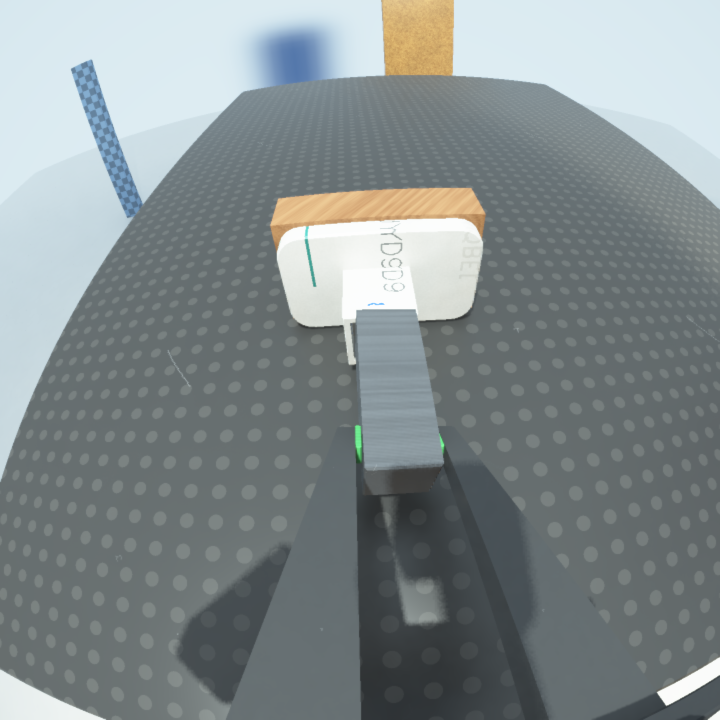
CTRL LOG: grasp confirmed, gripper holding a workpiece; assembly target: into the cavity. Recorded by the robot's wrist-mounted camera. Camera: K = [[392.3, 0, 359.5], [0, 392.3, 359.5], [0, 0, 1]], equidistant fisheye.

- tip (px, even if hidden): (383, 328)
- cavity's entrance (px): (381, 341)
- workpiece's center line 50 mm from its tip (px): (395, 430)
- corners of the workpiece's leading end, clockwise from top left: (357, 309), (413, 308), (407, 345), (356, 346)
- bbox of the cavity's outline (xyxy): [349, 319, 411, 361]
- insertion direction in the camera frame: [-0.03, -0.78, 0.63]
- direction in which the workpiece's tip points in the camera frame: [-0.04, -0.78, 0.63]
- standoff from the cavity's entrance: 1.3 mm
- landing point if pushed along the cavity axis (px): (383, 326)
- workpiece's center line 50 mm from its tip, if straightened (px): (392, 430)
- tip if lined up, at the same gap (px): (381, 343)
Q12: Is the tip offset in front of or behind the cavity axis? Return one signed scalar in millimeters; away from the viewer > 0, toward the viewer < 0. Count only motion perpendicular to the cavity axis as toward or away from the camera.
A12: -9.9
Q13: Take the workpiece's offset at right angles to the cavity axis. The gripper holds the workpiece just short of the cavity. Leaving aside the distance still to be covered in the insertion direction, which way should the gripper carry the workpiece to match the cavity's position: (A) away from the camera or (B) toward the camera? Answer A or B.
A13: A
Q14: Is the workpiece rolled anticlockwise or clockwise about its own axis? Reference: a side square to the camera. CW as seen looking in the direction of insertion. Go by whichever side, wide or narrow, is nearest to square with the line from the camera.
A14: clockwise
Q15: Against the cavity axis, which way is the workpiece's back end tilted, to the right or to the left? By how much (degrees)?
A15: right, 1.1 degrees
